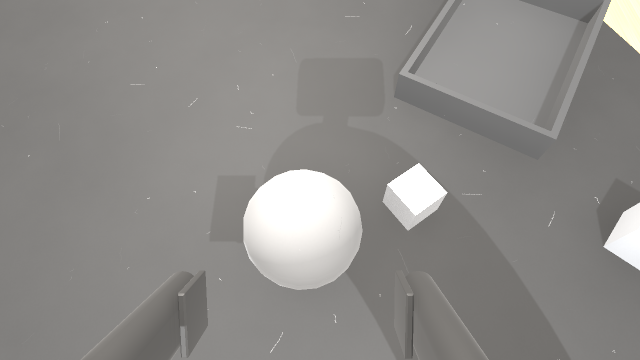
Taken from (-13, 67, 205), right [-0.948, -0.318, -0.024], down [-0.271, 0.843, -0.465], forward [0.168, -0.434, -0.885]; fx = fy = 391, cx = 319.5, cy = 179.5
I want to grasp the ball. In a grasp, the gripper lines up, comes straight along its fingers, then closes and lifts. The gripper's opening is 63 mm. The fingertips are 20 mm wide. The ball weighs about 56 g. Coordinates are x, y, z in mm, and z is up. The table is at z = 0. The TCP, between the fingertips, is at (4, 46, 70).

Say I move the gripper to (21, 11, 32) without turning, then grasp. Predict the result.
It's held firmly, and lifts cleanly.

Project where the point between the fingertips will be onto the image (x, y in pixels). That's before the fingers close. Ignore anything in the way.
(297, 230)

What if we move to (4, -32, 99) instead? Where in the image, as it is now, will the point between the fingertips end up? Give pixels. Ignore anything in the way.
(368, 69)

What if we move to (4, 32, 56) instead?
(315, 269)
